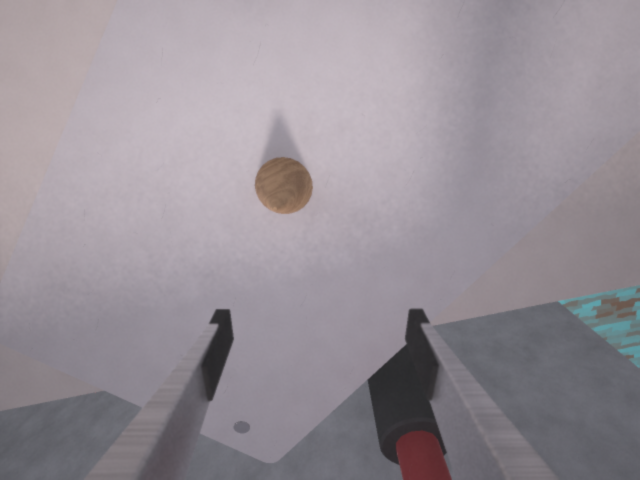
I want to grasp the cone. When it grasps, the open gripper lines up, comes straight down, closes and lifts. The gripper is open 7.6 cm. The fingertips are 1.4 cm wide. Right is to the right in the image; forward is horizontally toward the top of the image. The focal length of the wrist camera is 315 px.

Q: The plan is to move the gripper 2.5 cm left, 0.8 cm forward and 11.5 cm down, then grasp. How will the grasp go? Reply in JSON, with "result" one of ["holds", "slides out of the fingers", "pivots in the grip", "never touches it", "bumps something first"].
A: {"result": "slides out of the fingers"}

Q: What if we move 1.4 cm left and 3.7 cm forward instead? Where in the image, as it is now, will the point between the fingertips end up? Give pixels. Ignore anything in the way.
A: (283, 246)

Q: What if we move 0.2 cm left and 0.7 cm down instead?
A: (314, 314)
